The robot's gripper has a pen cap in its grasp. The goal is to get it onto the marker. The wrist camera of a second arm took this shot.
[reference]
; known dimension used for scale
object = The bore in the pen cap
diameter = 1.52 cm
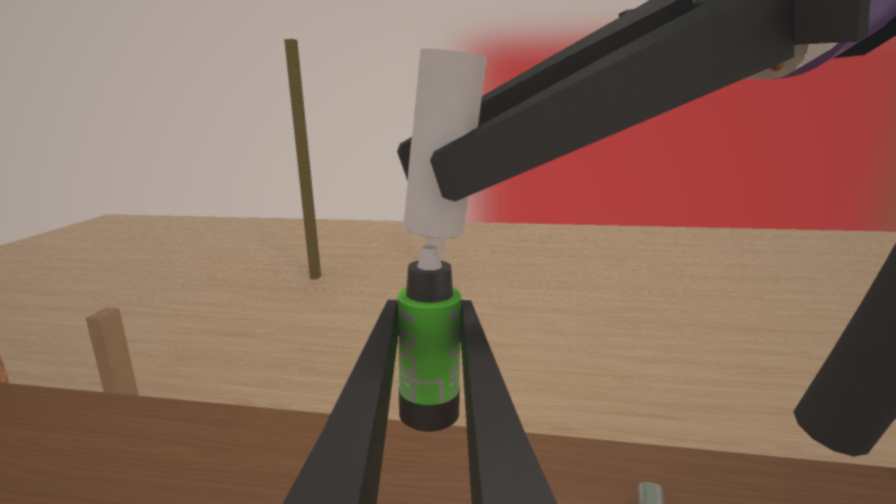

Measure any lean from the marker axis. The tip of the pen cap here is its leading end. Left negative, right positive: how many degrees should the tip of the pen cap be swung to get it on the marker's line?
6°
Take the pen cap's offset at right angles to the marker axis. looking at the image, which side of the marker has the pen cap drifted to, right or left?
right
